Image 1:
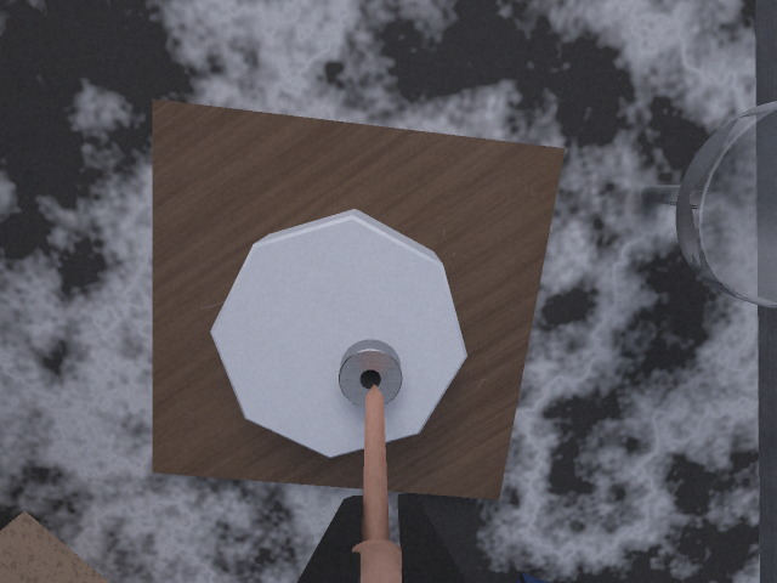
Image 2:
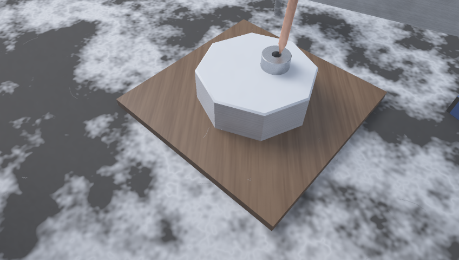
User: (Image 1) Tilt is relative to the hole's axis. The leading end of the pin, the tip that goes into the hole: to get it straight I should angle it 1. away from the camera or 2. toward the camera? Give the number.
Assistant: 1

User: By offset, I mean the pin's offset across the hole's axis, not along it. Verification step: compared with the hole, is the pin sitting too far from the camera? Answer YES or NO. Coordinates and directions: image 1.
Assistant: YES

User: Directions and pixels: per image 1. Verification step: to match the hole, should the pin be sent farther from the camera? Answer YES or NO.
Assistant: NO

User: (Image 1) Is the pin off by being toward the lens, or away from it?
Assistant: Away from the lens, 1.8 mm.

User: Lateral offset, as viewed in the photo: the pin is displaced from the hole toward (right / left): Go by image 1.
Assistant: Right

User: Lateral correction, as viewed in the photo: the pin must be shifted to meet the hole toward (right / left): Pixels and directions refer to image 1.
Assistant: Left
